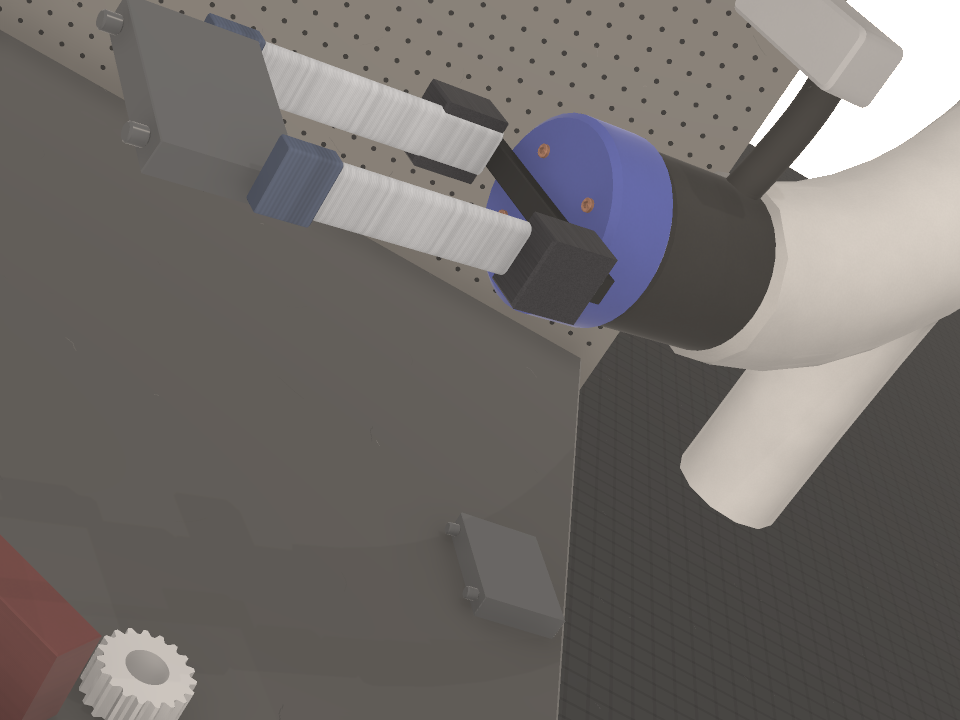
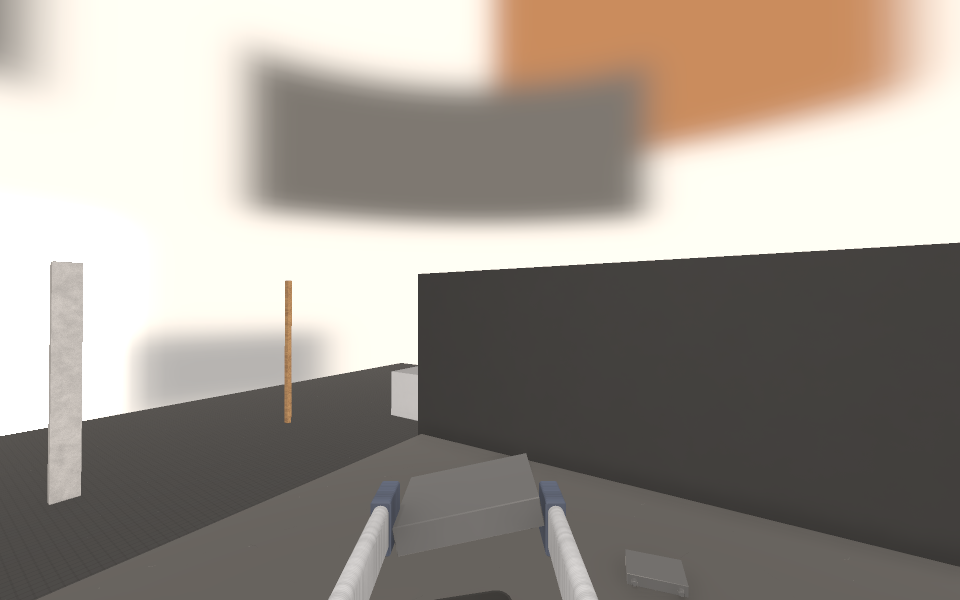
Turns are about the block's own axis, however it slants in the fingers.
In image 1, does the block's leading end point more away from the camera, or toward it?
toward
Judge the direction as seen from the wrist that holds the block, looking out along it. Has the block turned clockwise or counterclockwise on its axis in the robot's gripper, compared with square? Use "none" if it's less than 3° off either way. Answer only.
counterclockwise
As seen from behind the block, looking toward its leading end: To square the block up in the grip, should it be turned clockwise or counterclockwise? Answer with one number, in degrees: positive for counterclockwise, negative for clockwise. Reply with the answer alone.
-12
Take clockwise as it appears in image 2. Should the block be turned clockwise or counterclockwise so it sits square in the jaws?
clockwise
